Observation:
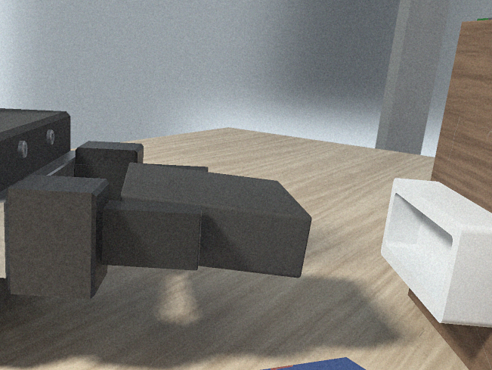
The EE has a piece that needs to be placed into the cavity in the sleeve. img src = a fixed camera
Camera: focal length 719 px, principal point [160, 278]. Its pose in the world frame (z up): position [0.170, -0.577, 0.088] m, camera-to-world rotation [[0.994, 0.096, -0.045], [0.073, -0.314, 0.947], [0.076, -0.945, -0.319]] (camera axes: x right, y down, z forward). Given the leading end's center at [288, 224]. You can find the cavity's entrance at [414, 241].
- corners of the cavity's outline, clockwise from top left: [395, 191], [453, 237], [439, 304], [385, 245]
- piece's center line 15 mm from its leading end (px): [241, 218]
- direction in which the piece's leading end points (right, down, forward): [0.99, 0.12, 0.04]
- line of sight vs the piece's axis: 78 deg
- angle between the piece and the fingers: 7 deg
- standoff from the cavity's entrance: 40.1 mm
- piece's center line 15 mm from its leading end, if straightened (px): [240, 220]
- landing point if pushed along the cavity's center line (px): [416, 235]
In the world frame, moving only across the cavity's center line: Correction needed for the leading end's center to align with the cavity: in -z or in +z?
-z
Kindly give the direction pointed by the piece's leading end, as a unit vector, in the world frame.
[1.00, 0.07, -0.05]
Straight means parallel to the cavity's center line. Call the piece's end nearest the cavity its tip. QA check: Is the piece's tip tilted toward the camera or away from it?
The tip is tilted 3° away from the camera.
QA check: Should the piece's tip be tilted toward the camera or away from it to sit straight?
The tip should be tilted 3° toward the camera.
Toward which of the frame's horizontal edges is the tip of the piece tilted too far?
Toward the bottom edge
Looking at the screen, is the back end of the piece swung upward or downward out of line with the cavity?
upward
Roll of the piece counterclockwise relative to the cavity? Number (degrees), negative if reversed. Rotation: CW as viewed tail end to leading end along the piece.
1
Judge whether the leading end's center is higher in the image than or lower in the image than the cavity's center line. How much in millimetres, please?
2.0 mm higher
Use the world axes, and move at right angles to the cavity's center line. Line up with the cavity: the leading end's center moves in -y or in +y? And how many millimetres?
0.0 mm
